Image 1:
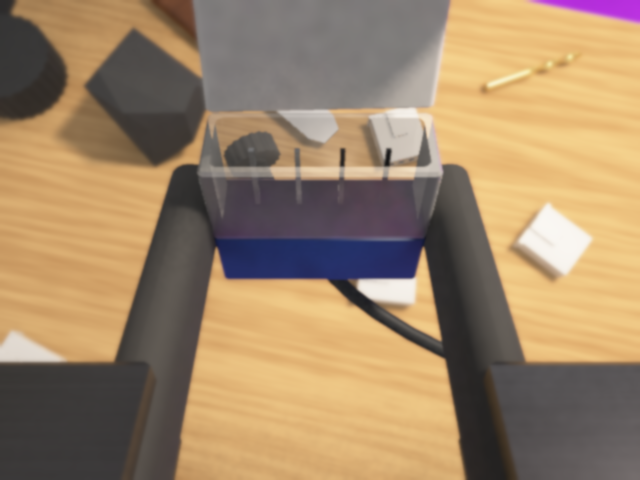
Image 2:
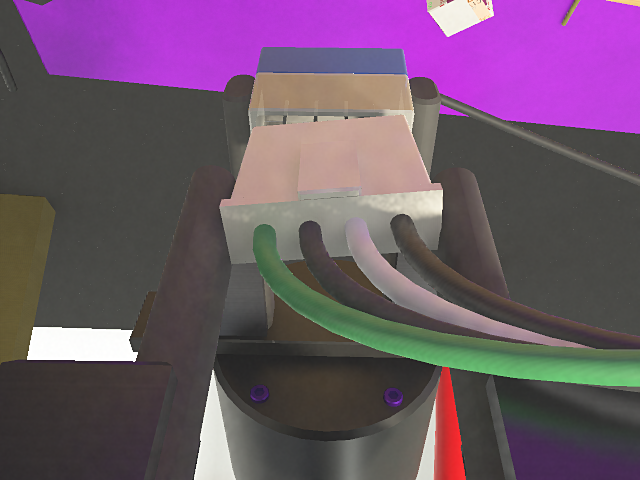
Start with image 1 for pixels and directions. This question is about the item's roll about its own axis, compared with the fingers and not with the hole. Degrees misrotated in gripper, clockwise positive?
-5°
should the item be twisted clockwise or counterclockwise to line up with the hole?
clockwise
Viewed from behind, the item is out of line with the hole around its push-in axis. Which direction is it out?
Counterclockwise
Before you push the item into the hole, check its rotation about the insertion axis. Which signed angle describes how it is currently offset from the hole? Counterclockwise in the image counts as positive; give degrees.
+5°
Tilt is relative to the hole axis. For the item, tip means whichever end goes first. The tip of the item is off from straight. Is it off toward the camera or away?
toward
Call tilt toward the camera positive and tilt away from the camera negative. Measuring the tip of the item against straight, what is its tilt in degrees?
+15°
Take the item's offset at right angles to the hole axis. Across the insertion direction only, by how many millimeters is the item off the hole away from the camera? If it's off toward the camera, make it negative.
+2.4 mm
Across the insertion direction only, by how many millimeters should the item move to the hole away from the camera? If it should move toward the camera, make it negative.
-2.4 mm
